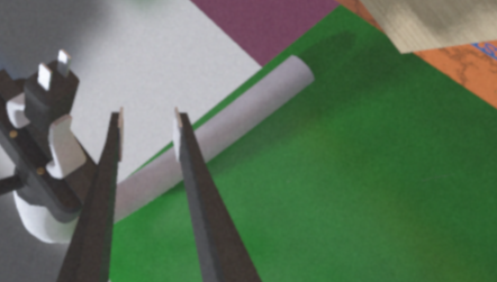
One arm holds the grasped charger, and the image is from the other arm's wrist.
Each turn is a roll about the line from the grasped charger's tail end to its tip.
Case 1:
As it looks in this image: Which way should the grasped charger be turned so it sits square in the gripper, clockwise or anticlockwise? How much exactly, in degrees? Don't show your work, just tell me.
clockwise, 8°
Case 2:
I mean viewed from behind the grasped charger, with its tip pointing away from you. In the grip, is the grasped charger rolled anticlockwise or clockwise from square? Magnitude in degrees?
clockwise, 8°
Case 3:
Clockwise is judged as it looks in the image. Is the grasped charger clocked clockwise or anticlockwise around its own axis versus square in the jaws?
anticlockwise
